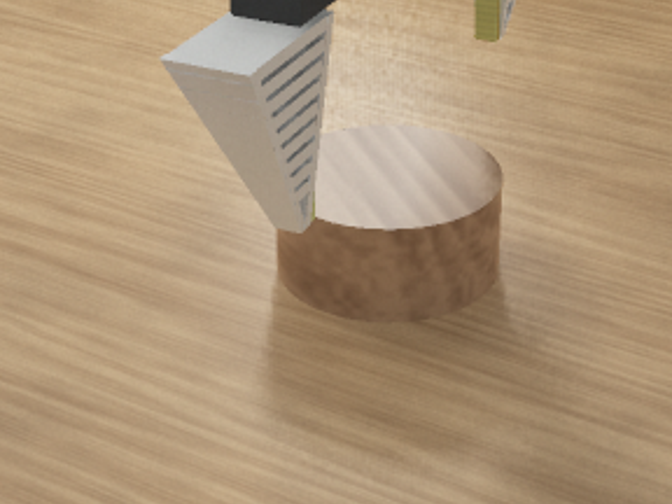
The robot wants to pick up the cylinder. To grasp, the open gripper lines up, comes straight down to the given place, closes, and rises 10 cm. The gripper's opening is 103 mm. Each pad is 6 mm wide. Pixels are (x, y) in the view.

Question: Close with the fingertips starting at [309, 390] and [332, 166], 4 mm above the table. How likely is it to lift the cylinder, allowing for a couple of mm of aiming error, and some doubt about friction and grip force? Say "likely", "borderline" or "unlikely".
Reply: borderline
